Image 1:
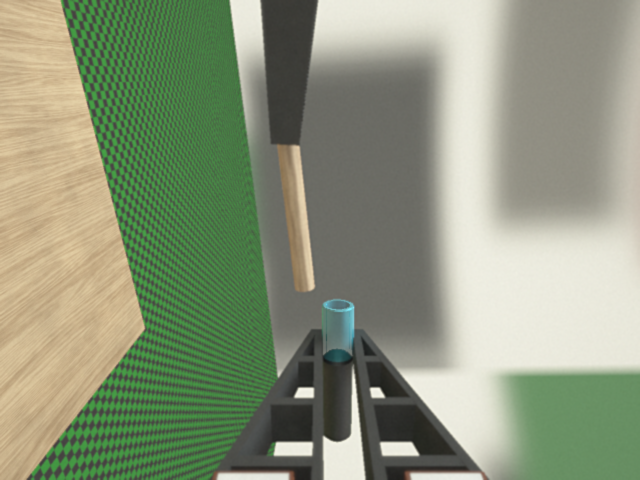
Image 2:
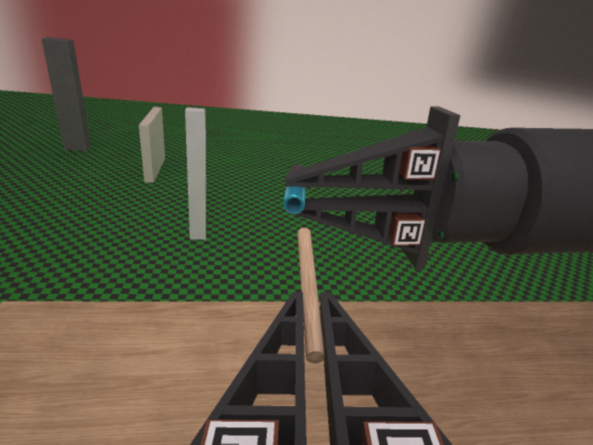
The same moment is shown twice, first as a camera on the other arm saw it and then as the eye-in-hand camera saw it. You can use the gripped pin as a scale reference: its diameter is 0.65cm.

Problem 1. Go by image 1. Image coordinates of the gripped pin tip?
(304, 287)
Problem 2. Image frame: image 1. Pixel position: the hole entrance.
(338, 304)
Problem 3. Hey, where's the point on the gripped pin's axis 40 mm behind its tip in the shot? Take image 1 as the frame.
(290, 166)
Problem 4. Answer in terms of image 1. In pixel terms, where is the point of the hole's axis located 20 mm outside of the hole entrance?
(338, 249)
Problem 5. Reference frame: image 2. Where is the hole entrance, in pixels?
(293, 205)
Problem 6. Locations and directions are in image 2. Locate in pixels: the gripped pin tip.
(304, 233)
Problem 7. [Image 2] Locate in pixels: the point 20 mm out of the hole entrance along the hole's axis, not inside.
(291, 223)
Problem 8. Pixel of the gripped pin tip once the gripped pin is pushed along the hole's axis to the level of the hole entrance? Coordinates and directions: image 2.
(304, 225)
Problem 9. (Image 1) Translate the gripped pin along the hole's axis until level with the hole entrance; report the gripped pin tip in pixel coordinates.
(304, 311)
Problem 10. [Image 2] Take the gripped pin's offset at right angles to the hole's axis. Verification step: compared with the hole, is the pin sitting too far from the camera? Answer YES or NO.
YES
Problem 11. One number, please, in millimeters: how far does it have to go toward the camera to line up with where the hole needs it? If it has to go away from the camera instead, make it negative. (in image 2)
+11.1 mm
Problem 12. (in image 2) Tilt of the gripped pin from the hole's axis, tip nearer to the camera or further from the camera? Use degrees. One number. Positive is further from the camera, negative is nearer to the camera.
-5
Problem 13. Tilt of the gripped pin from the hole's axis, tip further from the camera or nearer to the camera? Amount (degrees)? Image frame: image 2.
Nearer, 5 degrees
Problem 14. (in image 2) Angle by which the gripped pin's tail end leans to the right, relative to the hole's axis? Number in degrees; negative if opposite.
+5
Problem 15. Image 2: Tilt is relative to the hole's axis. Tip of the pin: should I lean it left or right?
Right.
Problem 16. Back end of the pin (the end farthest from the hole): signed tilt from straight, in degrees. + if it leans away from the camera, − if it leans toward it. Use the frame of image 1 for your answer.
-5°
